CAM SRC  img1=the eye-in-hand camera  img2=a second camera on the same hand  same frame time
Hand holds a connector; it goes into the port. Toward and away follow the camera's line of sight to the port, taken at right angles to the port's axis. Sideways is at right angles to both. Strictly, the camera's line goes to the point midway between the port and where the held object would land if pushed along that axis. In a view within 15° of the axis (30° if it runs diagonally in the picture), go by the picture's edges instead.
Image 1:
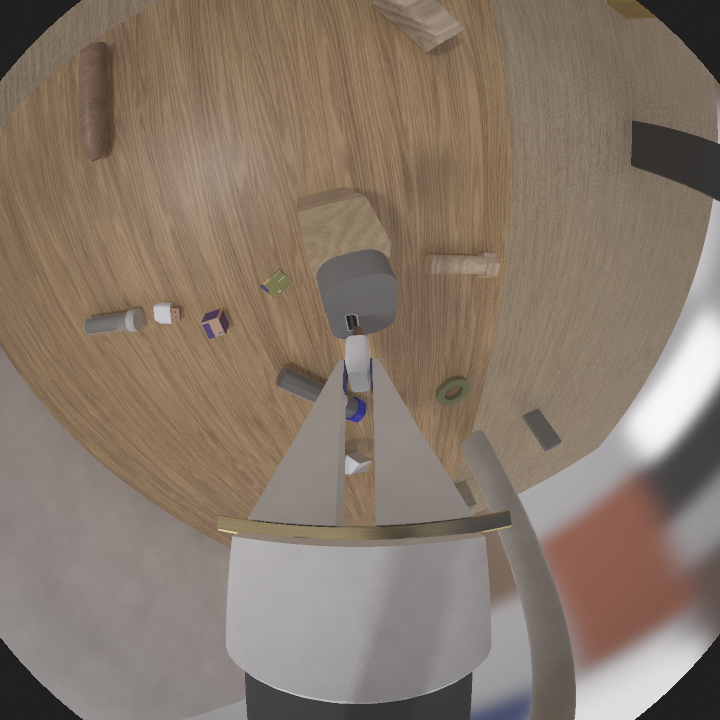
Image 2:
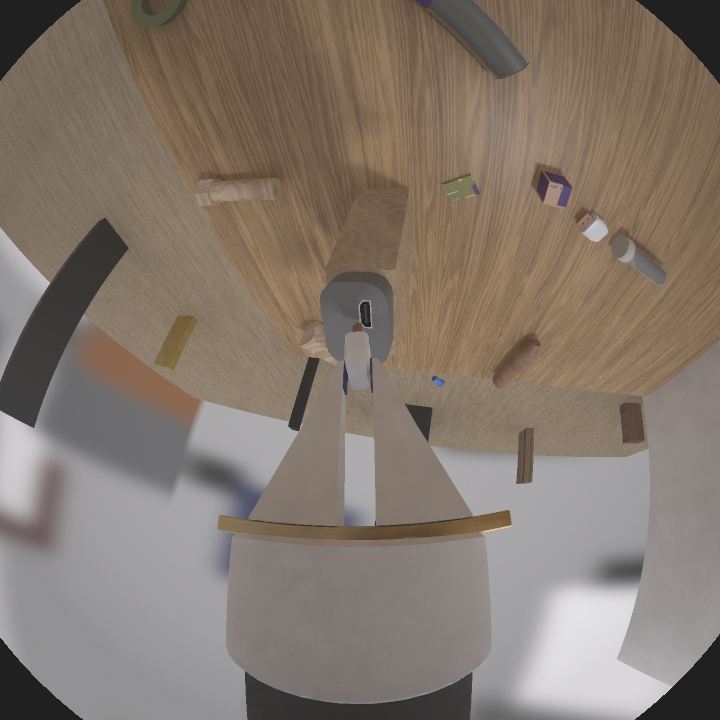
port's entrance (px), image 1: (352, 322)
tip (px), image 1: (359, 335)
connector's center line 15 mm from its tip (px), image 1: (359, 358)
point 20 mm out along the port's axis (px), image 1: (362, 355)
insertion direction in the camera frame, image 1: [-0.26, -0.88, 0.40]
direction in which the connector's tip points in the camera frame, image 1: [0.00, -0.78, 0.63]
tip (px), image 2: (358, 332)
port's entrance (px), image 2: (365, 314)
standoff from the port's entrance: 11.3 mm
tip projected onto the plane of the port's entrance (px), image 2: (364, 321)
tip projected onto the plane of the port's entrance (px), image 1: (353, 317)
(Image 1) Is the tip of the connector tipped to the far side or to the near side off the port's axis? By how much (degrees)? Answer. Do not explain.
far side, 16.7°
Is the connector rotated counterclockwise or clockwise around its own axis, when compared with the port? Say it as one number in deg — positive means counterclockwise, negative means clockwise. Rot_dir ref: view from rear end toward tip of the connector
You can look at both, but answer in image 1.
0.6
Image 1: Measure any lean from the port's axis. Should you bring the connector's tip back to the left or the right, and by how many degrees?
The left, 12.4°
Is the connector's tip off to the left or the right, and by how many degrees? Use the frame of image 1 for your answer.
The right, 12.4°
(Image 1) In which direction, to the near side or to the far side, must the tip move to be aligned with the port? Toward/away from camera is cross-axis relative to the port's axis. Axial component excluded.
far side
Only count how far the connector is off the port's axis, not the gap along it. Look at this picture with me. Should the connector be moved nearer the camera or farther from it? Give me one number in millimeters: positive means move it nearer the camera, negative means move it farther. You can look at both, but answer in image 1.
-4.3 mm
